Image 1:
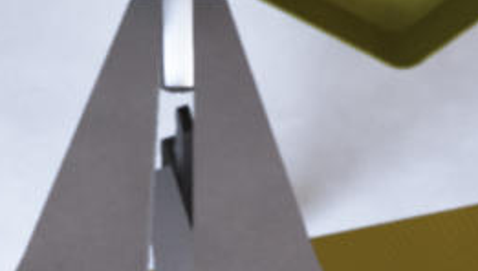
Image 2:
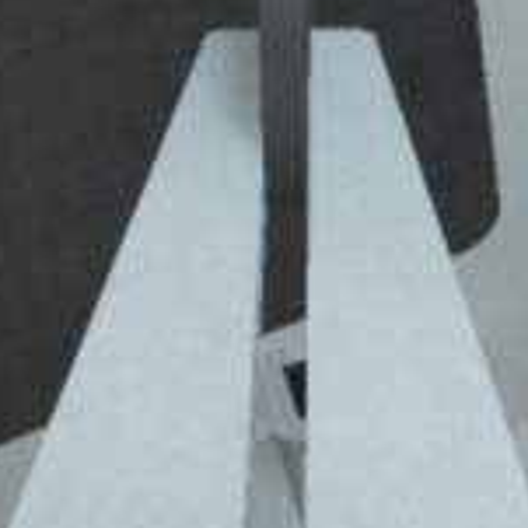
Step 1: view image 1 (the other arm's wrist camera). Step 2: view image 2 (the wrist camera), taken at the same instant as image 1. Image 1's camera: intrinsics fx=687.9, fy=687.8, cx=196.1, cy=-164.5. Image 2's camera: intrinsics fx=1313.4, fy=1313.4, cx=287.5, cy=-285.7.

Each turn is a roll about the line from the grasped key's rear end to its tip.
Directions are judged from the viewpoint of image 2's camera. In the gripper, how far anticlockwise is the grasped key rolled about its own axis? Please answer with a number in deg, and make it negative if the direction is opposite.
-1
